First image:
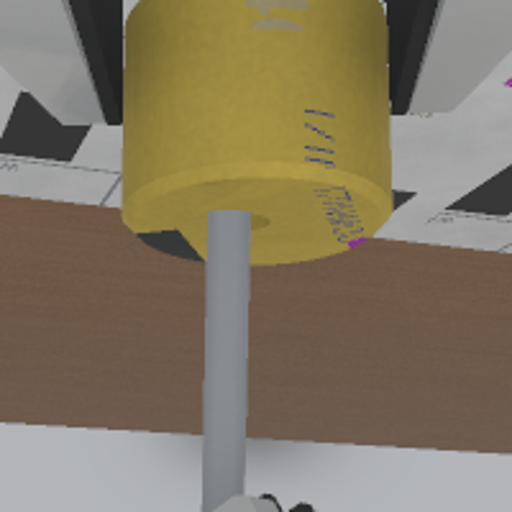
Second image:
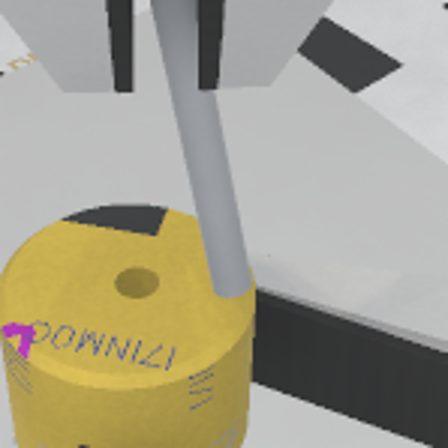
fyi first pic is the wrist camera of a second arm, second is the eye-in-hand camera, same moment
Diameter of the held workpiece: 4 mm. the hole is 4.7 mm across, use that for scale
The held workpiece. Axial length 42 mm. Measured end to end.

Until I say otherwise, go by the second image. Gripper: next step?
Tilt the held workpiece's rear end 11° to the right and 8° nearer to the camera, pivoting on its tip. Shift the held workpiece 9.8 mm to the left and 3.5 mm further from the camera. Then guide it straight in.
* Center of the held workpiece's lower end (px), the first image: (229, 212)
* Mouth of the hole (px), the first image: (246, 222)
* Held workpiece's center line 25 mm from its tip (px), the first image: (223, 482)
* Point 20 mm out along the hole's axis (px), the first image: (247, 416)
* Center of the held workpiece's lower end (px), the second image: (232, 285)
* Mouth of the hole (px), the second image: (137, 282)
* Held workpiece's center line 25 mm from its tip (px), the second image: (187, 66)
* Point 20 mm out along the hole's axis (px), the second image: (132, 130)
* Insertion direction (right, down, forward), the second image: [0.08, 0.60, 0.79]
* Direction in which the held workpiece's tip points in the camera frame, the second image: [0.25, 0.70, 0.67]
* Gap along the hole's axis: 2.9 mm
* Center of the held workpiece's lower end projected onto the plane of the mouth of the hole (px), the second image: (231, 305)
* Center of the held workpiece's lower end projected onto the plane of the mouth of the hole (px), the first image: (229, 183)
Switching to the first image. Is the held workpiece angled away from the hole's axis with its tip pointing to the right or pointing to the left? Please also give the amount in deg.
Right, 1°
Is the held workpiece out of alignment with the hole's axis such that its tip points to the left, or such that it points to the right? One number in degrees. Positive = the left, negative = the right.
-1
